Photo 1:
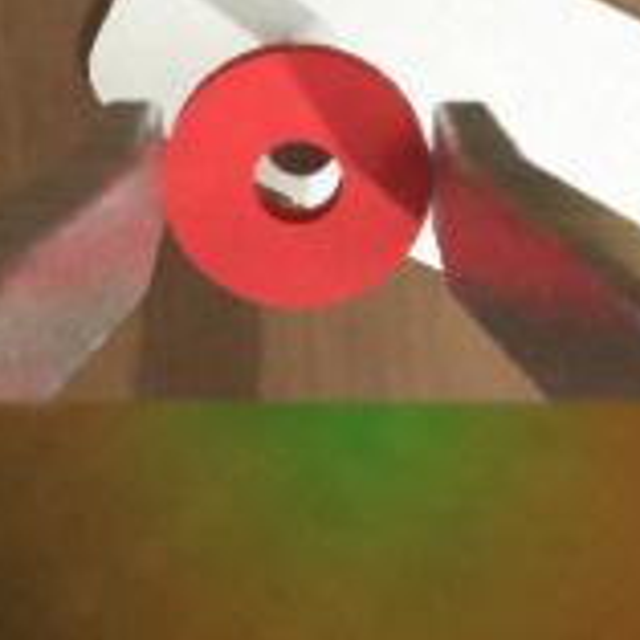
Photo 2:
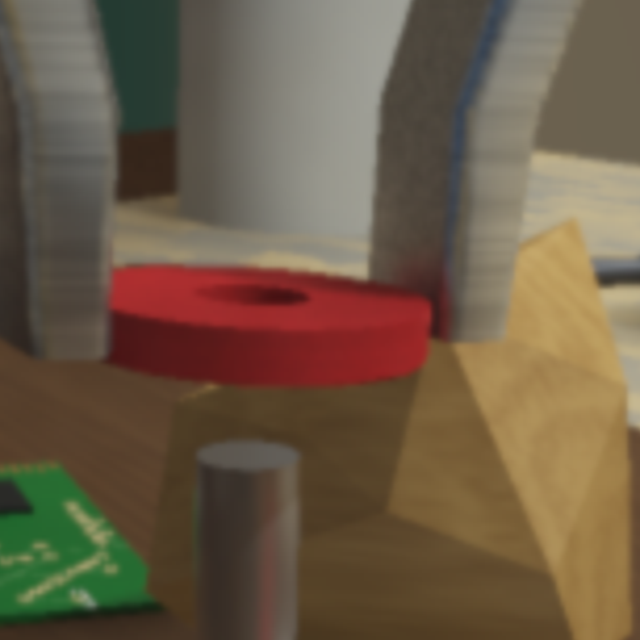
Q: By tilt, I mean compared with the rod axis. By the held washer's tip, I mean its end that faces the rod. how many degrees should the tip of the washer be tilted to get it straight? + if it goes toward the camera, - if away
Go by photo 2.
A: -2°

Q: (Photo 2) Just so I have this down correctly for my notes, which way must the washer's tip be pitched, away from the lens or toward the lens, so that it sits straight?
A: Away

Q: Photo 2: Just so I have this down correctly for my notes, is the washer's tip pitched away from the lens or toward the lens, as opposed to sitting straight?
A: Toward

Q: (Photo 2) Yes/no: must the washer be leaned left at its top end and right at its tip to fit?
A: yes
